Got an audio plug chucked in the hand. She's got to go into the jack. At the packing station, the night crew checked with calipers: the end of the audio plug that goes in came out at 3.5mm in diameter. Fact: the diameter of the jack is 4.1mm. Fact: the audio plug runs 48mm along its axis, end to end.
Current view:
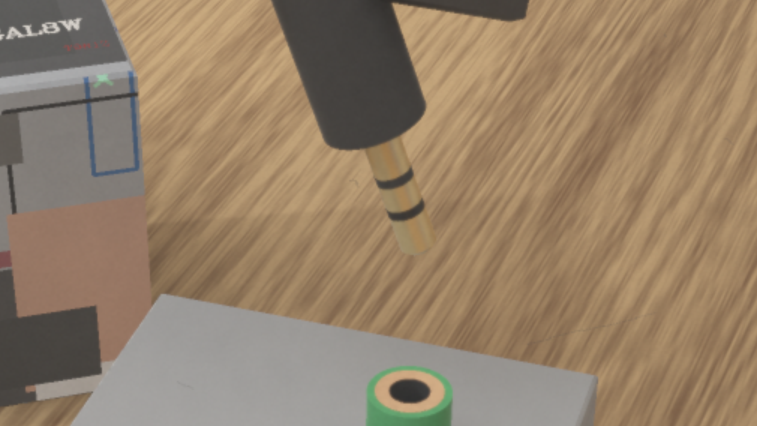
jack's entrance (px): (409, 391)
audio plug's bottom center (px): (419, 247)
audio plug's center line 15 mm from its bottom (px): (370, 110)
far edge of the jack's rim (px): (410, 378)
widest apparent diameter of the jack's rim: 42 px
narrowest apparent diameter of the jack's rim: 25 px
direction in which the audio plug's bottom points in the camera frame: [0.33, 0.77, 0.54]
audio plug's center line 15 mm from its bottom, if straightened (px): (424, 105)
